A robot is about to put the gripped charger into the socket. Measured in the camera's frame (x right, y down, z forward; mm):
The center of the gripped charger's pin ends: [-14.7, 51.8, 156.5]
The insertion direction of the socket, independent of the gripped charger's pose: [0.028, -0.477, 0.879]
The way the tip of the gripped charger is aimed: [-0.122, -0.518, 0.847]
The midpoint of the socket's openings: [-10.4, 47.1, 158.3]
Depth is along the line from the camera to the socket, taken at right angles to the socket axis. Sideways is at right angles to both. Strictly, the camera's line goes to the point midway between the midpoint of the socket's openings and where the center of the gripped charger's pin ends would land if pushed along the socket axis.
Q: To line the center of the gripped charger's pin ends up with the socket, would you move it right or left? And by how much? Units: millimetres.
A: Right, 3.8 mm
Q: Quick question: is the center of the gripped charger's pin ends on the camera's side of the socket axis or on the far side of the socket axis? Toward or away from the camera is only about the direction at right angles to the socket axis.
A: Far side
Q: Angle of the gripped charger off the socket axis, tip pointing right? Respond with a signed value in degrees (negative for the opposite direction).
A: -8.9
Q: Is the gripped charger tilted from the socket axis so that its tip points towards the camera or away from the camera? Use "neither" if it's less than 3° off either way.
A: neither
